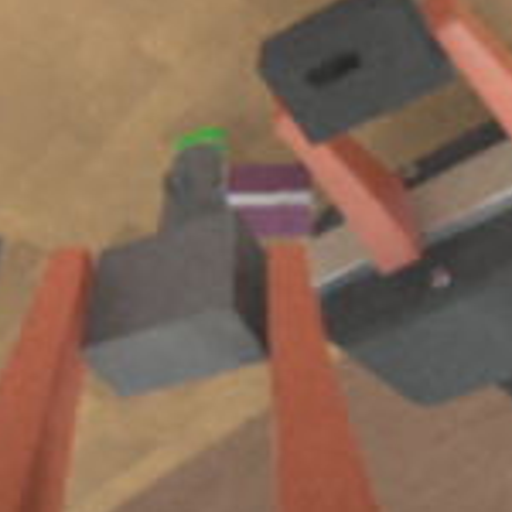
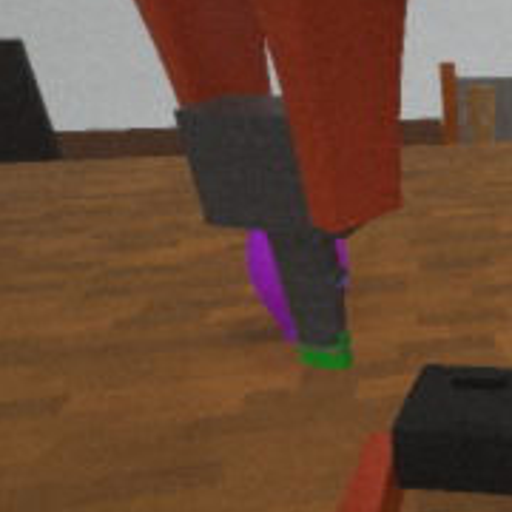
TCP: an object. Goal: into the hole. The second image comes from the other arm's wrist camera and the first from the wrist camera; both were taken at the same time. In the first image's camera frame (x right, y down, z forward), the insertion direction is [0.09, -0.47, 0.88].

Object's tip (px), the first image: (199, 138)
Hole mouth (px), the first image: (333, 70)
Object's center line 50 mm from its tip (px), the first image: (175, 329)
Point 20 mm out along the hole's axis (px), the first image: (335, 121)
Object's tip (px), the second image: (327, 362)
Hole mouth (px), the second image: (479, 381)
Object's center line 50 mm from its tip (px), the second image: (279, 133)
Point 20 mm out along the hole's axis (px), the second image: (476, 296)
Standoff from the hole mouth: 2.1 mm
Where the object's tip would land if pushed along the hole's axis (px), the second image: (329, 370)
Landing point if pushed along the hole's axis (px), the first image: (200, 132)
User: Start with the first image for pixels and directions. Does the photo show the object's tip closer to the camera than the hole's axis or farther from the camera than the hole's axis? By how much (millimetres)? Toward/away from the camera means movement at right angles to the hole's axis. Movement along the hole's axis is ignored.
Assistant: Farther, 20.0 mm
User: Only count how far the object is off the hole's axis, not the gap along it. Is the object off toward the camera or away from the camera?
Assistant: away from the camera
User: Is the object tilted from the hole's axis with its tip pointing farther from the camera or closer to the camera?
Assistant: Closer
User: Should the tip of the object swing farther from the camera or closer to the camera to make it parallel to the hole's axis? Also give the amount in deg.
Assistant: Farther, 5°
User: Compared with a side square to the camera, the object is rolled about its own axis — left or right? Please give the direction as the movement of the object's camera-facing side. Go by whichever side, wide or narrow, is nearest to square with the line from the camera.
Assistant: Left
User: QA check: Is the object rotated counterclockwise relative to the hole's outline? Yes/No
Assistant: No
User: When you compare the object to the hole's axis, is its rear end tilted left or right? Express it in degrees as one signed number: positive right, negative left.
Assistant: 4
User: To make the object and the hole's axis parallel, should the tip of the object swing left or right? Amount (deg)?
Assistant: Right, 4°
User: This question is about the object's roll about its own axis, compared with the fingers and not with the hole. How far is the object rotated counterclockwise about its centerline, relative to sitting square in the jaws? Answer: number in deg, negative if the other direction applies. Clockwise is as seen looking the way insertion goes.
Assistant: 25
